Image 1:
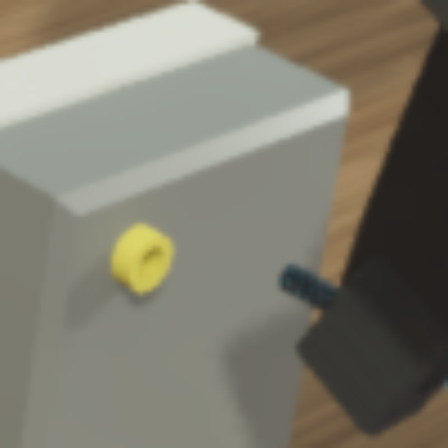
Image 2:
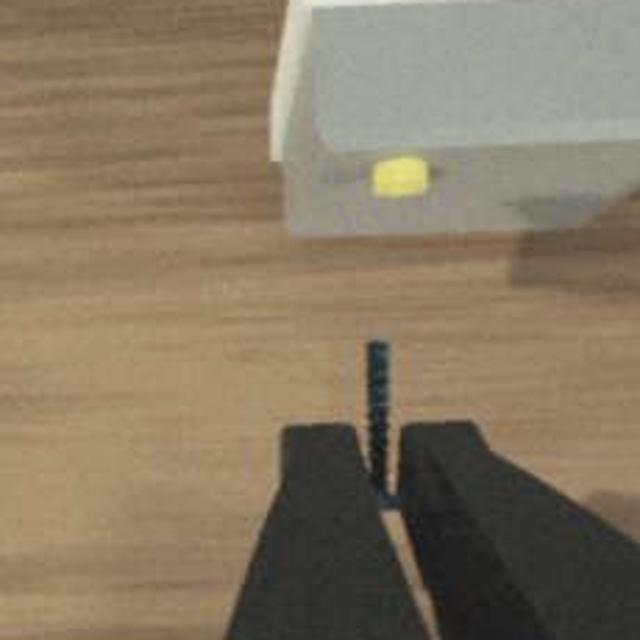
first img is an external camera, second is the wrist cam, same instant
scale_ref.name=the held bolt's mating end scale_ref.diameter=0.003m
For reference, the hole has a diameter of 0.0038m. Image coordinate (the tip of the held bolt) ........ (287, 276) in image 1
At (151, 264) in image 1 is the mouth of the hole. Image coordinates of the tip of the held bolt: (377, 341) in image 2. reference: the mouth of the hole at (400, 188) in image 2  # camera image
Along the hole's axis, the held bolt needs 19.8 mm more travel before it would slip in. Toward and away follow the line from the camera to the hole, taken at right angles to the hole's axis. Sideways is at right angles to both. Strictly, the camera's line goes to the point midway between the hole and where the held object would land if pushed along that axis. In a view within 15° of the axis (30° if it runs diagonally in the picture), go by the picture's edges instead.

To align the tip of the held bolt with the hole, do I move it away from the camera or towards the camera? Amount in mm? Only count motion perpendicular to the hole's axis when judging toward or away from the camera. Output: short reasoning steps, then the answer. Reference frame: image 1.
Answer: Image 1: tip at (287, 276), hole at (151, 264)
Image 2: tip at (377, 341), hole at (400, 188)
Let g be the gap along the axis, d the offset away from image 1's camera, and s the offset downward in image 1
s ≈ -5.4 mm
In image 1 it looks 11.8 mm out along the axis: 0.84 g + 0.54 d + 0.01 s = 11.8
In image 2 it looks -2.6 mm across the axis (right is positive): 0.71 d - 0.7 s = -2.6
Solving: g = 19.9 mm, d = -9.0 mm
Answer: 9.0 mm away
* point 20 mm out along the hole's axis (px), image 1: (303, 349)
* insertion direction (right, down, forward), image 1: [-0.69, -0.32, 0.65]
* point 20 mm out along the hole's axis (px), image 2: (401, 351)
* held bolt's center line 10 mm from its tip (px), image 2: (378, 428)
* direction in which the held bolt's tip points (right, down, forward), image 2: [0.00, -1.00, 0.00]
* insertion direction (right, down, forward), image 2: [-0.01, -1.00, -0.01]
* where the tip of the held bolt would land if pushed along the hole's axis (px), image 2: (375, 166)
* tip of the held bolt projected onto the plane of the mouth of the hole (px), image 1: (133, 193)
